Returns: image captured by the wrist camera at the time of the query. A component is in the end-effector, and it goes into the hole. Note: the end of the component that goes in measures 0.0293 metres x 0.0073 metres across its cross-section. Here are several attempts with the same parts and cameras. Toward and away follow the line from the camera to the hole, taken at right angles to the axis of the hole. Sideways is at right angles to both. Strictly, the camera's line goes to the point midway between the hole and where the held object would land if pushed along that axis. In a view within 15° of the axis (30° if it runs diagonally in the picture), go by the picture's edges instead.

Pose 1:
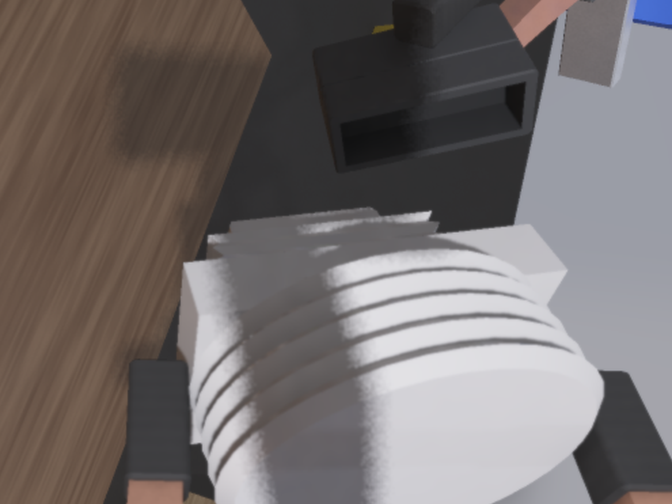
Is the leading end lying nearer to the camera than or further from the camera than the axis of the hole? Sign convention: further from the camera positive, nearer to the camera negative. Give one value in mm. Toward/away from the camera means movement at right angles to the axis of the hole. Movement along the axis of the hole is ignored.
3.1

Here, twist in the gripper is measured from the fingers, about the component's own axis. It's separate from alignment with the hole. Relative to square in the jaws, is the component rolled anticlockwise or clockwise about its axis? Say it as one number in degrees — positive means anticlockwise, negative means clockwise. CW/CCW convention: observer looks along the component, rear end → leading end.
0

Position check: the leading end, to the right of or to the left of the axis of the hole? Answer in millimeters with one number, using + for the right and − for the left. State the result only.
-28.5

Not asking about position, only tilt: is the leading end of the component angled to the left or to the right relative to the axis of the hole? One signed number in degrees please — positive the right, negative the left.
-12
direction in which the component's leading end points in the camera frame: [-0.18, -0.69, 0.70]

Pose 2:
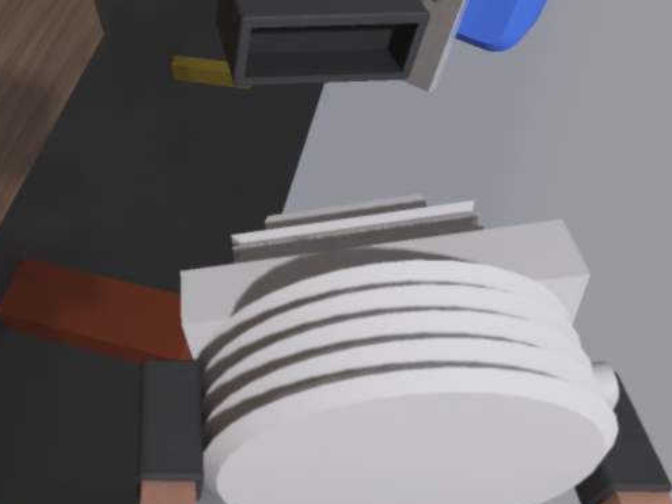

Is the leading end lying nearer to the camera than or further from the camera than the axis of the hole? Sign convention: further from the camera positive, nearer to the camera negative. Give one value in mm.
15.7

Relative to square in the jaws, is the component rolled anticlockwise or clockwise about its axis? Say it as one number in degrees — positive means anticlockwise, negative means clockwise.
14

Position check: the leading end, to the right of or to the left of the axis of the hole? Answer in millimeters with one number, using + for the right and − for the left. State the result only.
-9.8

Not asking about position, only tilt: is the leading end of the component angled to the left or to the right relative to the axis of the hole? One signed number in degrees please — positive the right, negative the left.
5
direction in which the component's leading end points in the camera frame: [0.01, -0.75, 0.66]

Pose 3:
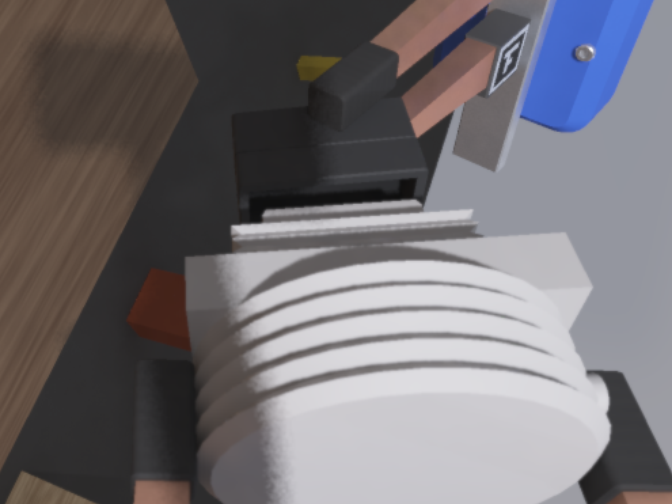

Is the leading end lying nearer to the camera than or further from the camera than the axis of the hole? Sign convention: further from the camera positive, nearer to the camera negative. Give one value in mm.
-5.5

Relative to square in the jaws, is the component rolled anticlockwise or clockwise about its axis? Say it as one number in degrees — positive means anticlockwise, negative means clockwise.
8

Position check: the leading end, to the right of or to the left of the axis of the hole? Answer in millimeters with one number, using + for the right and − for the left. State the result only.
1.0

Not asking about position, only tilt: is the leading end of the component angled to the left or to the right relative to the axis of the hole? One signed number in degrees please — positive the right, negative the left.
0
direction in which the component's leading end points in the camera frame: [0.01, -0.75, 0.66]

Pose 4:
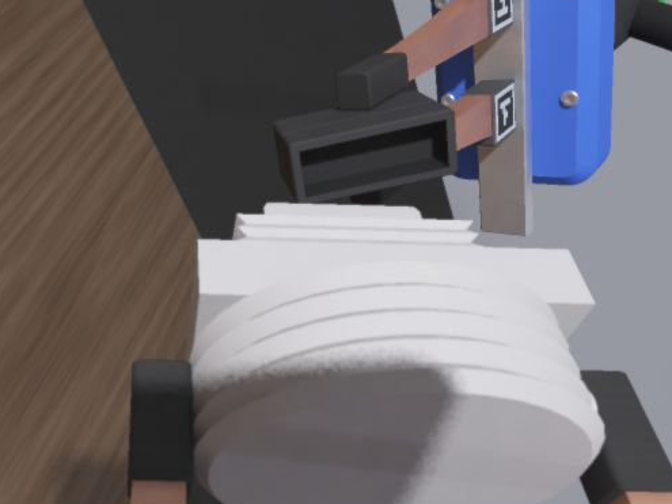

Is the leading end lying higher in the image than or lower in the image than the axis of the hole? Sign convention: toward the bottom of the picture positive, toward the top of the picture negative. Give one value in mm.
3.2

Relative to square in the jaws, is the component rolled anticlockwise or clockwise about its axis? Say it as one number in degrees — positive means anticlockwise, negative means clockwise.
0

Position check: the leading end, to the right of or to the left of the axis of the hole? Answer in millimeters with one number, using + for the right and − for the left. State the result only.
-15.7

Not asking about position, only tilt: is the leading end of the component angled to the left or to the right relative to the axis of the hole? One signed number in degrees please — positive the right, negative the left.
1
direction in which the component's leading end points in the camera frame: [0.01, -0.75, 0.66]

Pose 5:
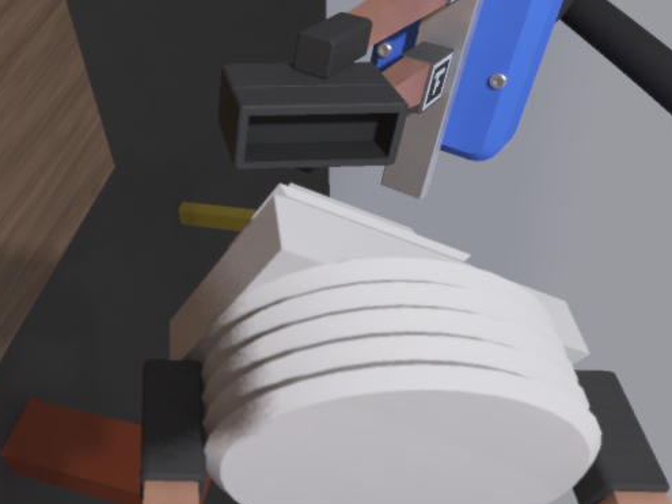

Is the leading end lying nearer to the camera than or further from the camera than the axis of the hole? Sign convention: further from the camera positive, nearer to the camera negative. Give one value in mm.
0.7

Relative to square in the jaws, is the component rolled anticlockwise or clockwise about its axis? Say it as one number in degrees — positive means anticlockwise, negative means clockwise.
-23

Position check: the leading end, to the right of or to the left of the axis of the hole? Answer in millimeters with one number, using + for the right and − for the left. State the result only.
-4.1

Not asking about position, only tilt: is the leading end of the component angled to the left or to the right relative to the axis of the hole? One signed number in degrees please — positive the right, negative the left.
11
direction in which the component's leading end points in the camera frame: [0.01, -0.75, 0.66]

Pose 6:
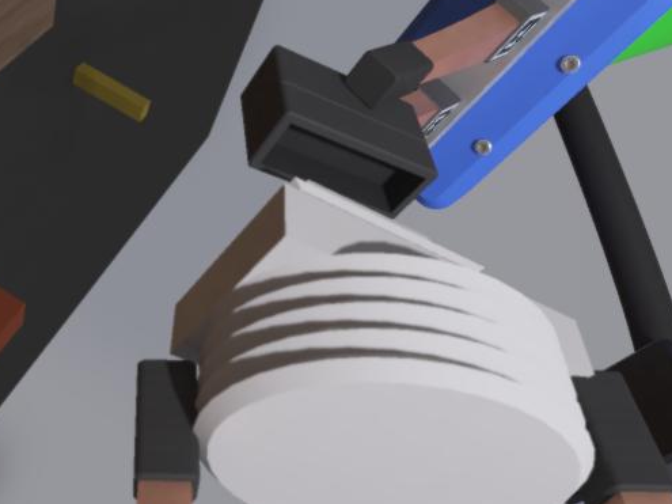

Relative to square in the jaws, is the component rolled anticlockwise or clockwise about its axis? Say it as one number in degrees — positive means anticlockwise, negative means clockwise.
-25

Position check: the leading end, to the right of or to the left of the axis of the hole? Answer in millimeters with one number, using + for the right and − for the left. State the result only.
0.3

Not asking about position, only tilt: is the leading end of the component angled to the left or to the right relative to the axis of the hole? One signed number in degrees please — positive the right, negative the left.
5
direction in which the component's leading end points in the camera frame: [0.11, -0.74, 0.66]

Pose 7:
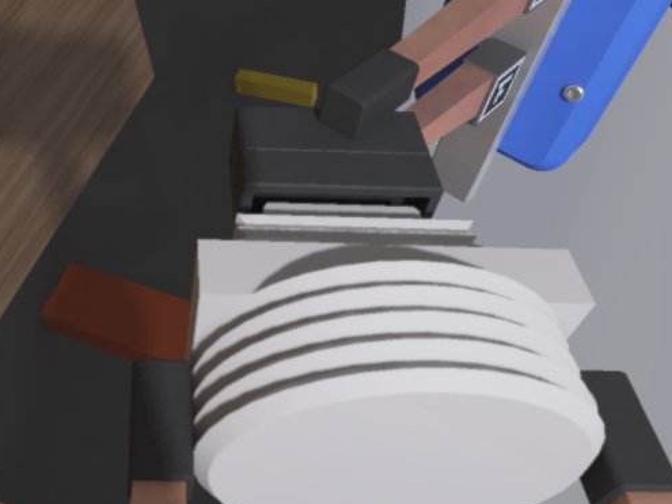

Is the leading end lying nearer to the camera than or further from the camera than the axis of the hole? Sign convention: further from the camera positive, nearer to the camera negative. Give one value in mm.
0.0

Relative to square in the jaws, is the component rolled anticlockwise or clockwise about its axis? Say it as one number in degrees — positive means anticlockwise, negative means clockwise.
0

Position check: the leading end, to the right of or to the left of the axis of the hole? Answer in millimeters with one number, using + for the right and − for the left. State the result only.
0.0

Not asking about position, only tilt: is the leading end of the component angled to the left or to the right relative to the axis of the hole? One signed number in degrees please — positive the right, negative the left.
0
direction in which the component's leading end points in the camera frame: [0.01, -0.75, 0.66]

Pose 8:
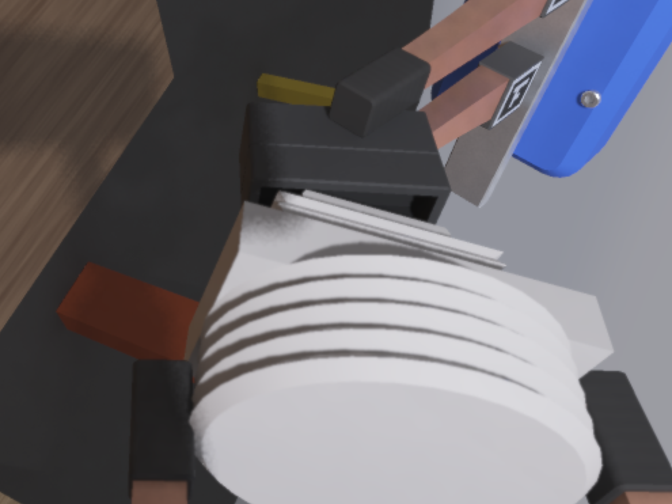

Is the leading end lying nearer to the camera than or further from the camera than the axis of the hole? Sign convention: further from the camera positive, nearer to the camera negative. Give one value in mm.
1.8

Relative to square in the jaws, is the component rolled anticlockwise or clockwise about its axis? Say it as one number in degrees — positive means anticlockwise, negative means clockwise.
-11

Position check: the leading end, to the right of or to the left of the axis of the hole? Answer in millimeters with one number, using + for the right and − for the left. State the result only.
4.3

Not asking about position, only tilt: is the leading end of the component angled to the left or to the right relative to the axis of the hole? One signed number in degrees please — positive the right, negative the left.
6
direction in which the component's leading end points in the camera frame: [0.15, -0.73, 0.66]
